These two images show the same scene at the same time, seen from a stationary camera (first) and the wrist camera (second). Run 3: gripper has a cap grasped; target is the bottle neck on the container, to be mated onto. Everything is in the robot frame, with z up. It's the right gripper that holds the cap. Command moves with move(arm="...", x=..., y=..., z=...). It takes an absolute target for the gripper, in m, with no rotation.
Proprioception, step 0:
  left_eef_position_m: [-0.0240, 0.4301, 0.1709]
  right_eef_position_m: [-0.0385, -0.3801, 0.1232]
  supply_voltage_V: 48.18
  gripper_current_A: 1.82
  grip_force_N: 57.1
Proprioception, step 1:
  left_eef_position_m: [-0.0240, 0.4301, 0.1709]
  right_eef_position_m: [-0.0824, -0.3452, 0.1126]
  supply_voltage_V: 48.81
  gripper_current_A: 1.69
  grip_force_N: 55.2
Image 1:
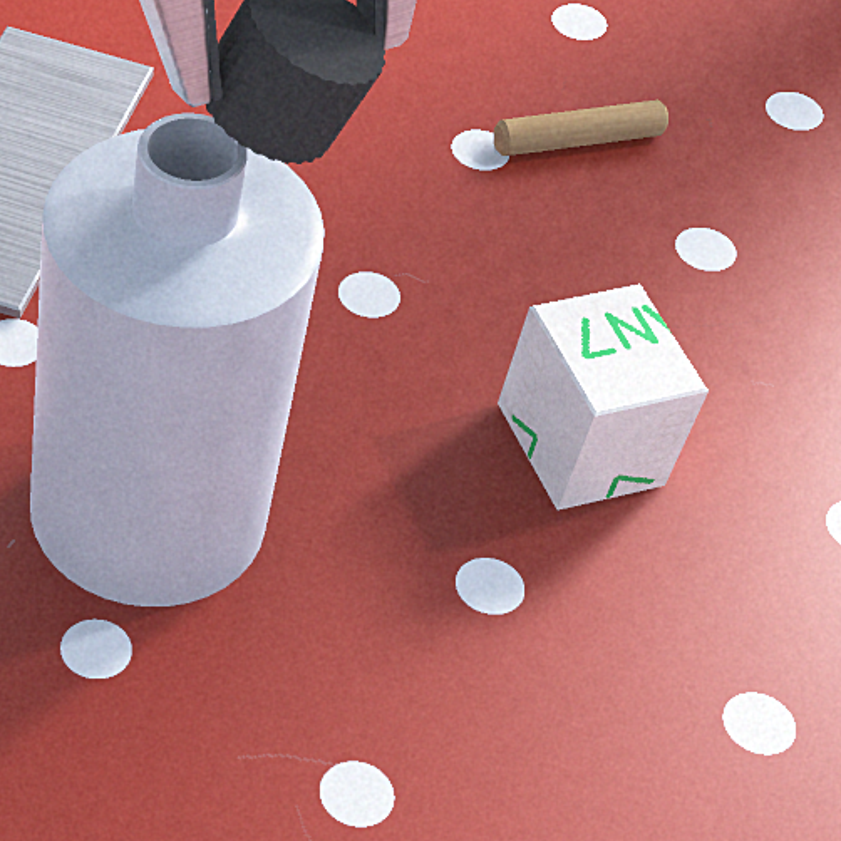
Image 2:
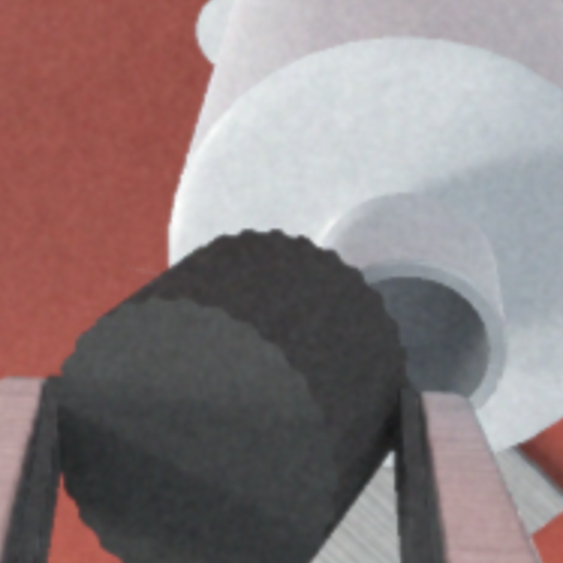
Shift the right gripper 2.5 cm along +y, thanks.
move(arm="right", x=-0.0824, y=-0.3202, z=0.1126)

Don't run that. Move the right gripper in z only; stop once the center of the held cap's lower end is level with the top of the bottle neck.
move(arm="right", x=-0.0824, y=-0.3452, z=0.1058)
